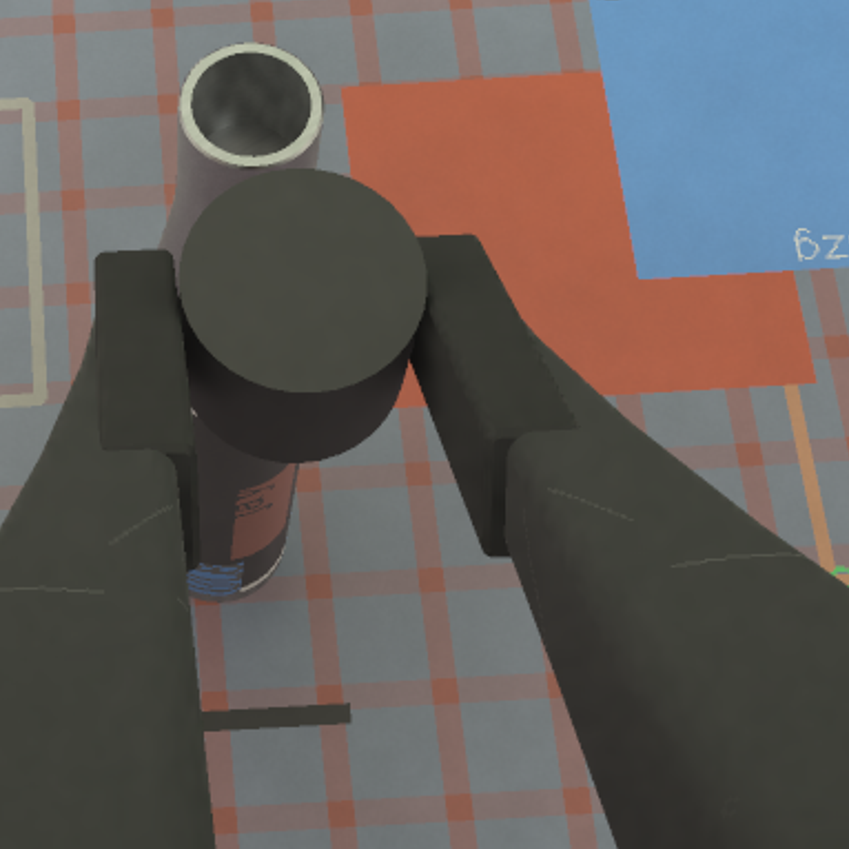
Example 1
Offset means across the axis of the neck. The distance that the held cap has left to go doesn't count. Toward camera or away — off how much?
27.6 mm toward the camera.

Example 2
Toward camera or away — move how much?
27.6 mm away from the camera.

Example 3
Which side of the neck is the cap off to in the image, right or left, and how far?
Right, 5.7 mm
